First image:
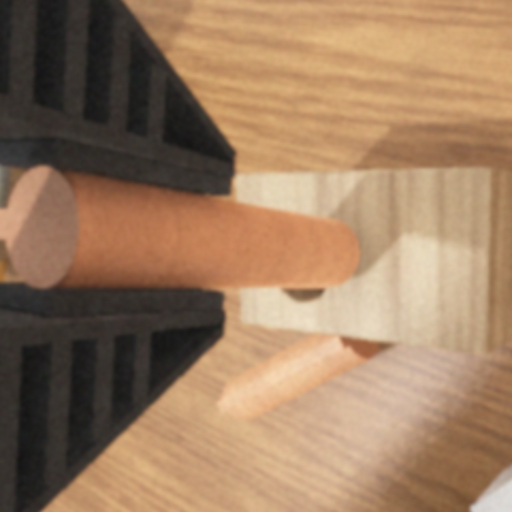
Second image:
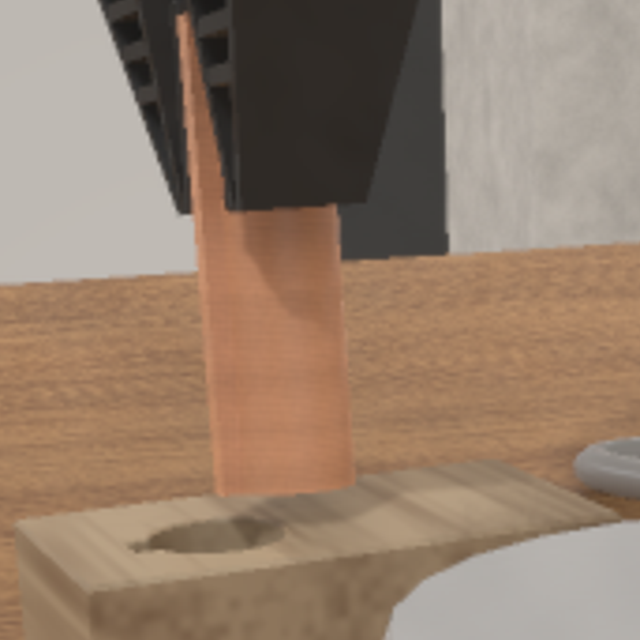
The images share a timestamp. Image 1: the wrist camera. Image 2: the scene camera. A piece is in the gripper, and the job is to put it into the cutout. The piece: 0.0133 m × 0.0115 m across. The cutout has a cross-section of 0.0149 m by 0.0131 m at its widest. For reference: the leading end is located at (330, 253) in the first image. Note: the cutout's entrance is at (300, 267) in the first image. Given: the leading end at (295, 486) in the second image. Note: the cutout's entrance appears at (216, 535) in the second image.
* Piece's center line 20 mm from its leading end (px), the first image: (236, 245)
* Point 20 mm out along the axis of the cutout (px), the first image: (206, 276)
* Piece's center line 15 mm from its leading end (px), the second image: (284, 327)
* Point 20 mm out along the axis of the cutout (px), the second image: (202, 319)
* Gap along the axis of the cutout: 2.9 mm
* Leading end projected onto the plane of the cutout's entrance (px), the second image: (297, 516)
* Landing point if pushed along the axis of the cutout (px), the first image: (341, 252)
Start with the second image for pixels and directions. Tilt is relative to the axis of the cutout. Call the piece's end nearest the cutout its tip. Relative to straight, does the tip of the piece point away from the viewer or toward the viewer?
toward
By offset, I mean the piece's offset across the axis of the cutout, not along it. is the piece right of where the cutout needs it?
yes
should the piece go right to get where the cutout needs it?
no
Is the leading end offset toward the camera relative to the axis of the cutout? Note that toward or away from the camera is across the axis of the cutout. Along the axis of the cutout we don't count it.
No
